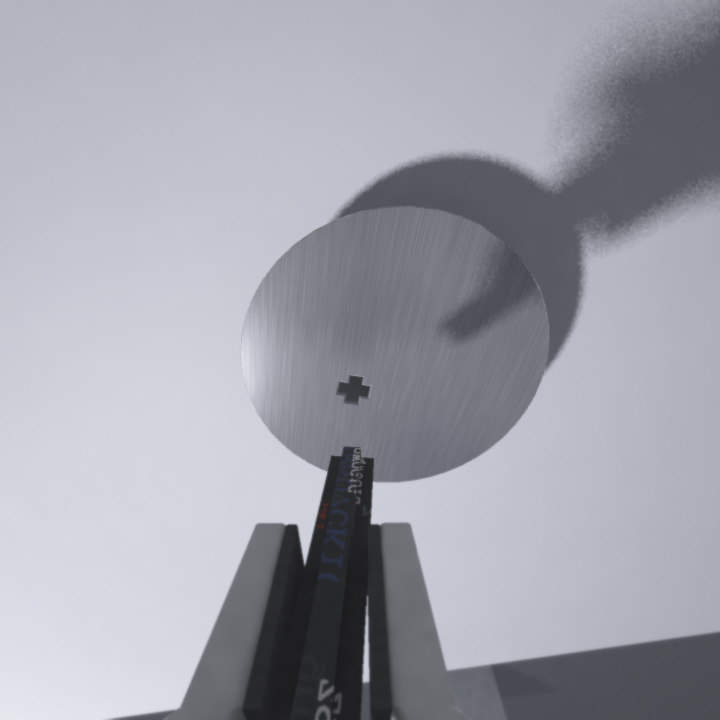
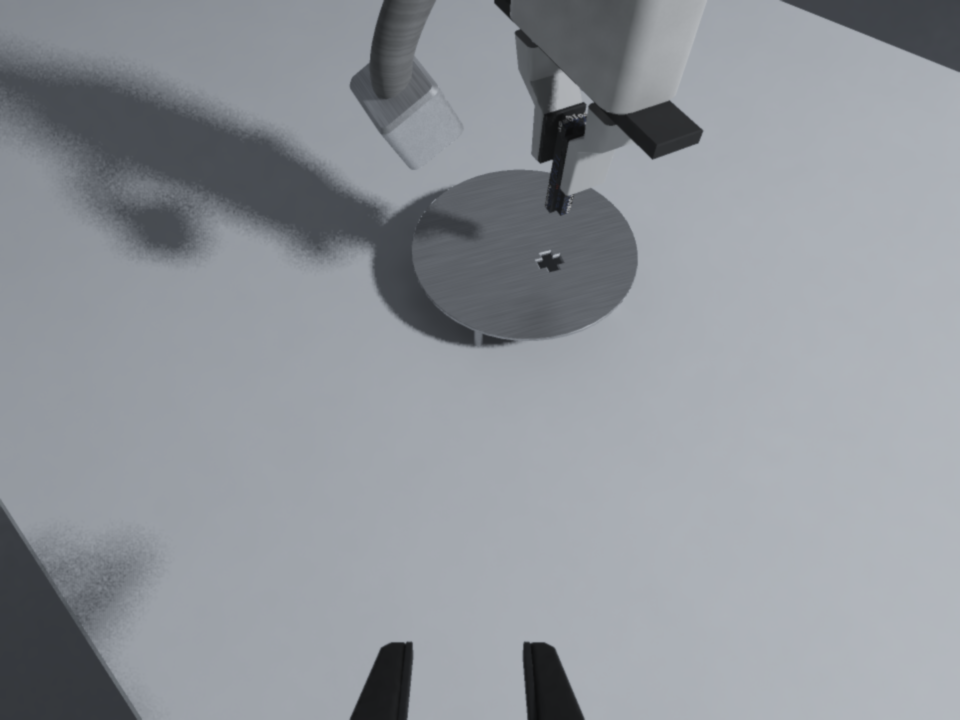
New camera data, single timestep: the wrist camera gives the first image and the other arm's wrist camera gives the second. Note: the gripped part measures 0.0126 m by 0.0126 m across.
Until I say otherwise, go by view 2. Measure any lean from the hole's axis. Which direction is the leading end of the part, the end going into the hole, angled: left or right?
left
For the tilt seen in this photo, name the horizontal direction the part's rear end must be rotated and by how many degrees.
Left, 2°
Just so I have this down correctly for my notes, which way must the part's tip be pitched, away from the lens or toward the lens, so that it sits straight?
Toward
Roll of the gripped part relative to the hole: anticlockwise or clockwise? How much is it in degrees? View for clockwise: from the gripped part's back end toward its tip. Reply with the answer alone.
anticlockwise, 10°
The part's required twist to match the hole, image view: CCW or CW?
CW
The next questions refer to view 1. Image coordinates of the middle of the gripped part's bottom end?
(352, 463)
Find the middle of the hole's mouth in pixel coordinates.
(354, 390)
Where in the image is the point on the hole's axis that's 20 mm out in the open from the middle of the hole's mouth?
(353, 420)
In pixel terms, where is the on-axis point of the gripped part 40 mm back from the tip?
(327, 641)
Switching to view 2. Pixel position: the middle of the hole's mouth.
(549, 261)
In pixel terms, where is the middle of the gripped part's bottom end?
(558, 205)
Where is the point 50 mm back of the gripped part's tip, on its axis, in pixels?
(575, 121)
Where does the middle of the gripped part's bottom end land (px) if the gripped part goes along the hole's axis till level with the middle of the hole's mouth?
(549, 261)
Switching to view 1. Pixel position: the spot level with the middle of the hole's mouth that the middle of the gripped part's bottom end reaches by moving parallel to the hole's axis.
(354, 390)
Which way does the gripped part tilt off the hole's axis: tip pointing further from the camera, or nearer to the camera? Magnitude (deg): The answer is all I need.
further, 1°
